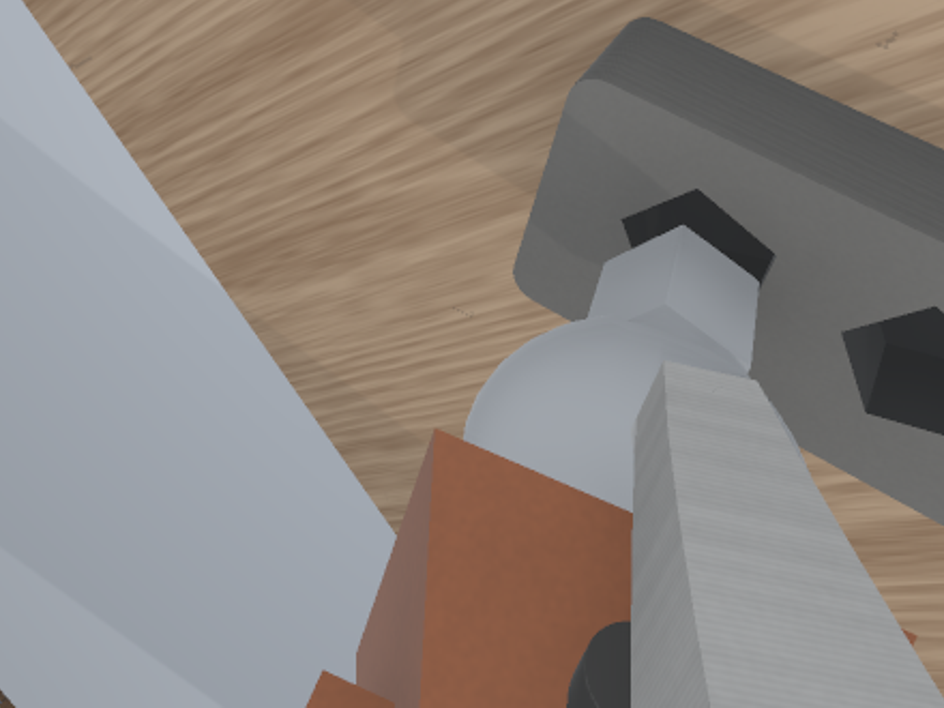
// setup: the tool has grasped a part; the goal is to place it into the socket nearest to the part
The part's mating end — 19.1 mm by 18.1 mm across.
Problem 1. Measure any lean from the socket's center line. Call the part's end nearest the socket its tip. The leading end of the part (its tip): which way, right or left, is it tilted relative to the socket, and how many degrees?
Left, 10°

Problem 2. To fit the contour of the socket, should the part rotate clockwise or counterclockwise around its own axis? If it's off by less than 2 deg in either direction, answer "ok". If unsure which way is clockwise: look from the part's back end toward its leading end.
ok

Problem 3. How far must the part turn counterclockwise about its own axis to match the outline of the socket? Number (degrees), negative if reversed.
1

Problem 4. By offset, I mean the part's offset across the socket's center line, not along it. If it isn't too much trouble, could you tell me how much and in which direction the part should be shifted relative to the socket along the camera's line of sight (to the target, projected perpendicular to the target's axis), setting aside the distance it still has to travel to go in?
2 mm toward the camera

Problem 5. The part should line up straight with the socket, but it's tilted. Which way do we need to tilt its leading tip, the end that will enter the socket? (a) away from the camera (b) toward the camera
b

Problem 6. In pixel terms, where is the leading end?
(680, 288)

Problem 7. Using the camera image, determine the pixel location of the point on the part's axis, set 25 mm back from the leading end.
(652, 426)

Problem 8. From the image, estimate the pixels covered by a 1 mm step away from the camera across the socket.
5.9

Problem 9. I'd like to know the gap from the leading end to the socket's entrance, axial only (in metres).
0.004 m

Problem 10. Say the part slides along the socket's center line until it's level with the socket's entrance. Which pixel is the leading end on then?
(691, 267)
